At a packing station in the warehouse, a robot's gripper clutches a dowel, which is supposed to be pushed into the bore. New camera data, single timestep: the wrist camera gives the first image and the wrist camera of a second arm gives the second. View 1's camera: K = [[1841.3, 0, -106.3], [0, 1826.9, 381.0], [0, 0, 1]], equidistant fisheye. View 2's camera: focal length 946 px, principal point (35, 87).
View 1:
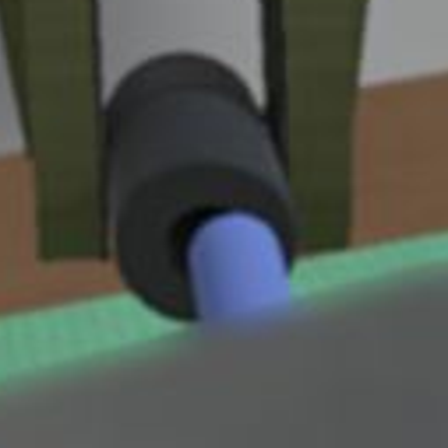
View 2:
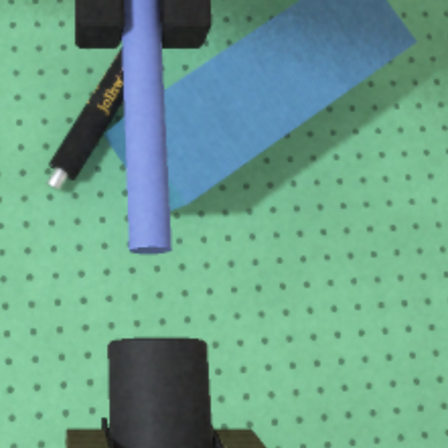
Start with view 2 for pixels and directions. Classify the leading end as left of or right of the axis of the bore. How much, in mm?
0 mm

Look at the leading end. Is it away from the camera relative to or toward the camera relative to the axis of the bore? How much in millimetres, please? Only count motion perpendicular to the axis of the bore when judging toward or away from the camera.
toward, 4 mm

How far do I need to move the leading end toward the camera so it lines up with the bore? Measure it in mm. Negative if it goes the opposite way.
-4
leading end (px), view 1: (234, 256)
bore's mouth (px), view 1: (206, 244)
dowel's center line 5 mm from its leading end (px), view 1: (242, 288)
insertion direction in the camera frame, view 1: [0.07, -0.46, 0.89]
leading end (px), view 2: (150, 250)
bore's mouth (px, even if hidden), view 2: (156, 341)
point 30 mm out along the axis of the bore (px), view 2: (147, 129)
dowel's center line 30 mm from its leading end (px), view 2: (141, 45)
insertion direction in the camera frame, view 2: [0.00, 0.94, -0.34]
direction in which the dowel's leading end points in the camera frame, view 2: [0.00, 0.94, -0.34]
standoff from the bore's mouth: 12 mm
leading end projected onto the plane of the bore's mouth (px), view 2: (154, 338)
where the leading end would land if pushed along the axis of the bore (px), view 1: (218, 191)
